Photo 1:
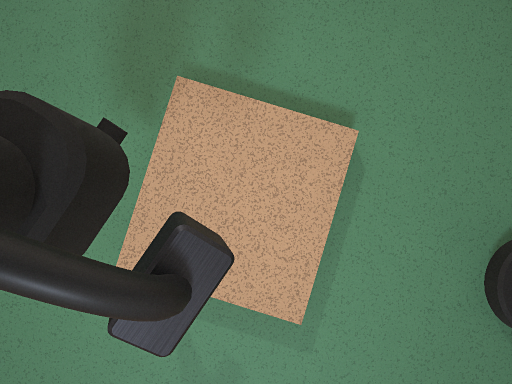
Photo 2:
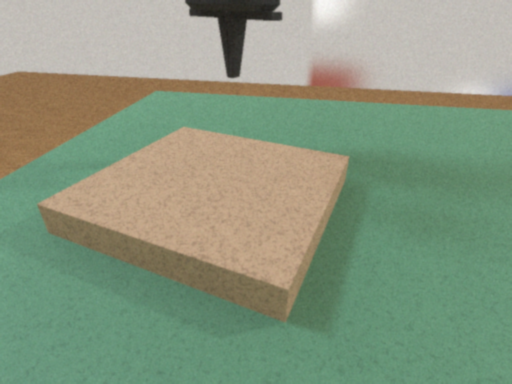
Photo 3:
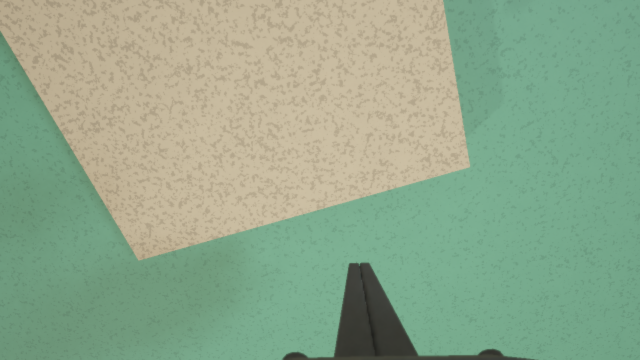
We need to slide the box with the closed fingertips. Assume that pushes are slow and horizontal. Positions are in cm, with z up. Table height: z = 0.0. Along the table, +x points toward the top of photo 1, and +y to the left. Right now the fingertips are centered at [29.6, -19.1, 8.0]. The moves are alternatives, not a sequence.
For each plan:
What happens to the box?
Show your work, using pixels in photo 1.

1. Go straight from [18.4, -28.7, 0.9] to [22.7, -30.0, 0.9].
Center of mass: [238, 198]
Path: [247, 324] to [262, 276]
Looking along the push, its line passes 4.1 cm right of the center of mass.
Pushing on the right turns it counterclockwise.
Answer: It slides, and turns counterclockwise by about 5° (seen from above).

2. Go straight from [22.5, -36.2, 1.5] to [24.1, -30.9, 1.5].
Center of mass: [238, 198]
Path: [332, 280] to [272, 261]
Looking along the push, its line passes 4.4 cm left of the center of mass.
Pushing on the left turns it clockwise.
Answer: It slides, and turns clockwise by about 10° (seen from above).

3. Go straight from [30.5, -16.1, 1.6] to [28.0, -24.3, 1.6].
Center of mass: [238, 198]
Path: [106, 189] to [197, 217]
Looking along the push, its line passes 2.7 cm right of the center of mass.
Pushing on the right turns it counterclockwise.
Answer: It slides, and turns counterclockwise by about 10° (seen from above).

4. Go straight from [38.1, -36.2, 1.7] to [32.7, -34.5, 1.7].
Center of mass: [238, 198]
Path: [331, 104] to [312, 164]
Looking along the push, its line passes 5.4 cm left of the center of mass.
Pushing on the left turns it clockwise.
Answer: It slides, and turns clockwise by about 15° (seen from above).

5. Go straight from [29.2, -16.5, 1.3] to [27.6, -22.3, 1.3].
Center of mass: [238, 198]
Path: [111, 204] to [176, 221]
Looking along the push, its line passes 3.5 cm right of the center of mass.
Pushing on the right turns it counterclockwise.
Answer: It slides, and turns counterclockwise by about 10° (seen from above).
